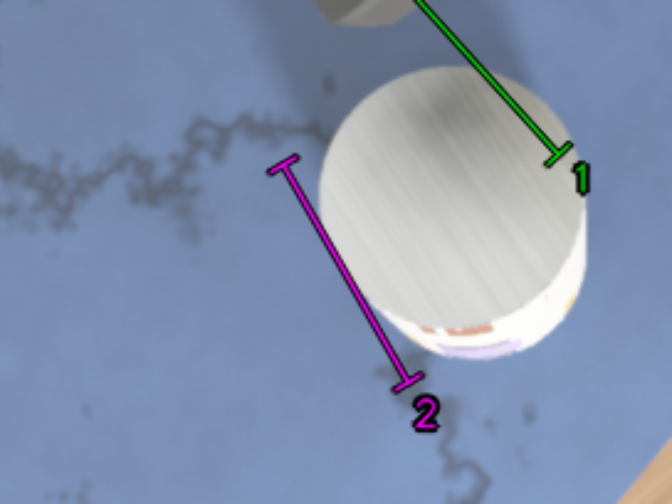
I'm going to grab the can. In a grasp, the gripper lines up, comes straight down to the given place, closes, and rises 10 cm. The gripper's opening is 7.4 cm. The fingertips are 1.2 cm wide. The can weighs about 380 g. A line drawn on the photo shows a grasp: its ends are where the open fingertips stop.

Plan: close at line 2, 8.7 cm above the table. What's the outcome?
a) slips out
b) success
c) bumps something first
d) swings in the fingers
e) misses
a
